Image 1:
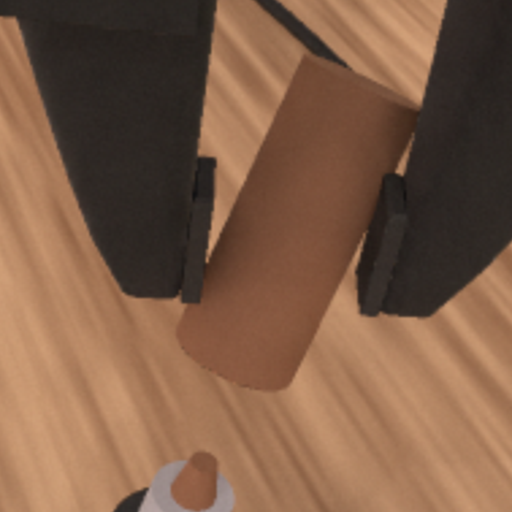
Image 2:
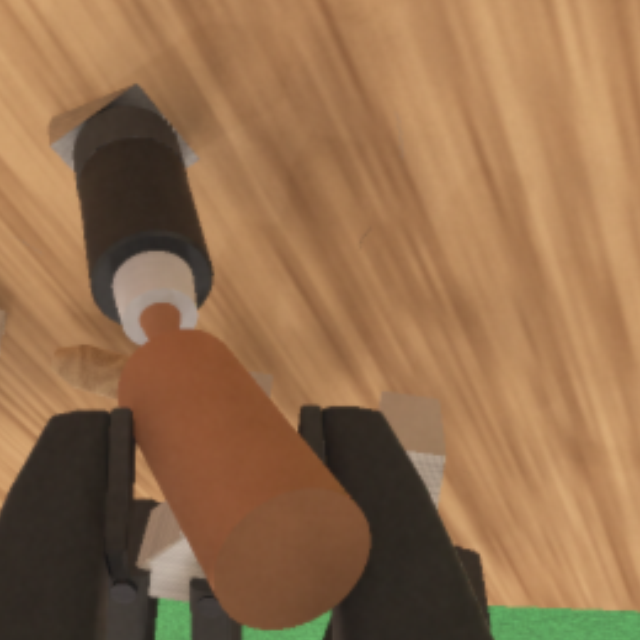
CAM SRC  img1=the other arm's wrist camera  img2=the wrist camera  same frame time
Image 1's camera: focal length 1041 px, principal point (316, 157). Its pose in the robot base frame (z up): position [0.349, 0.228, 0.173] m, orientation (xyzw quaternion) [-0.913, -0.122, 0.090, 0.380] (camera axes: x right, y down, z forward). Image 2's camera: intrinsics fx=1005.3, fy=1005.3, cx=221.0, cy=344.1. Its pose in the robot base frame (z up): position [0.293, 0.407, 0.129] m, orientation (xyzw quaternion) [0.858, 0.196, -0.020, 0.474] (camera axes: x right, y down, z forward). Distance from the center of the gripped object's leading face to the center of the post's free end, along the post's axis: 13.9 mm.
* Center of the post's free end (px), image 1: (204, 462)
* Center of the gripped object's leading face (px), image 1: (233, 356)
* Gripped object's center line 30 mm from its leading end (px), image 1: (334, 145)
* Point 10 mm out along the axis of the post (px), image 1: (224, 404)
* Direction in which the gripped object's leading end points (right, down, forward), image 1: [-0.42, 0.89, 0.17]
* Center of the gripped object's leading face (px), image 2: (178, 385)
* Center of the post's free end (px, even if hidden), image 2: (165, 343)
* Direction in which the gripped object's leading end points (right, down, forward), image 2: [-0.32, -0.40, 0.86]
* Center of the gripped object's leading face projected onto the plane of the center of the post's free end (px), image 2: (163, 318)
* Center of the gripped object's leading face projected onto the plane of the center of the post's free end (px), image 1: (205, 436)
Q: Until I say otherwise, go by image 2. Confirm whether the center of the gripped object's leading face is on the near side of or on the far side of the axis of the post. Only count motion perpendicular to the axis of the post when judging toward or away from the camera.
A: Near side
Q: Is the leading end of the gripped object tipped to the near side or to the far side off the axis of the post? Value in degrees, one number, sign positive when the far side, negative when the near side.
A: 14
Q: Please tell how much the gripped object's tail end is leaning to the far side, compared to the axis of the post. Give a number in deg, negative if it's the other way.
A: -14
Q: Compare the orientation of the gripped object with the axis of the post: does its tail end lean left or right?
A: Right
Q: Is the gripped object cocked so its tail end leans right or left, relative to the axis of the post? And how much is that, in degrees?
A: Right, 11°
